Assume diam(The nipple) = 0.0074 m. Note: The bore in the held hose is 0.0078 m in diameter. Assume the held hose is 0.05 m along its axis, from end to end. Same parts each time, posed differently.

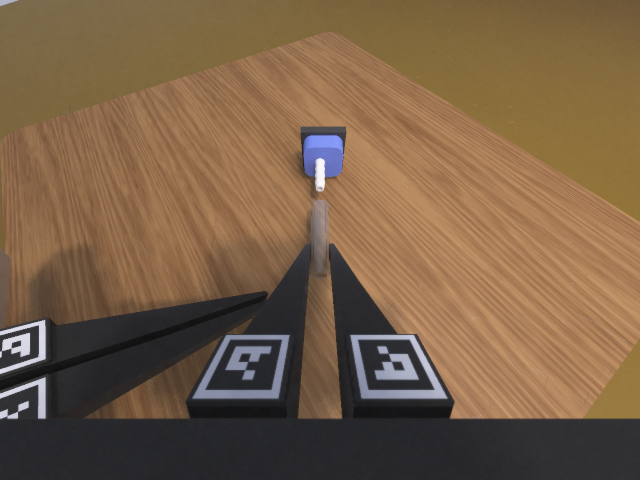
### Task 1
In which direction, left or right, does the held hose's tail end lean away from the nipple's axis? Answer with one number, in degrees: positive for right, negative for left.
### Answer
0
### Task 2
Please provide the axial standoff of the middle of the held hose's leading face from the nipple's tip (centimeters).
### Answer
1.38

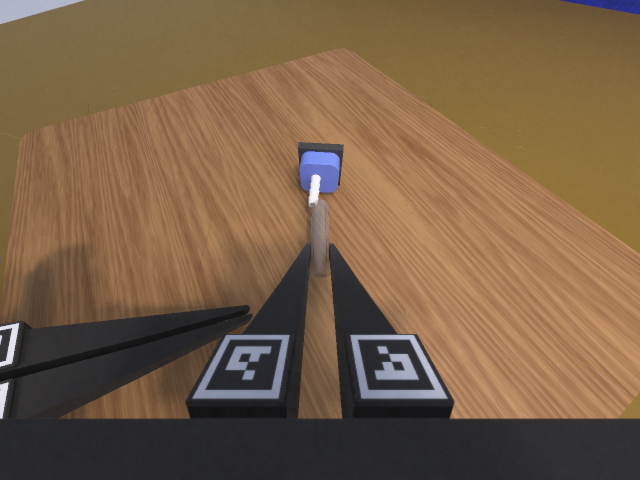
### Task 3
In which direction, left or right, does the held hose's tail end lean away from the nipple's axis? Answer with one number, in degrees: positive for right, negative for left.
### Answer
5
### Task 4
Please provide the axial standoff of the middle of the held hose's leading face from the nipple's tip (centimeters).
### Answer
0.31
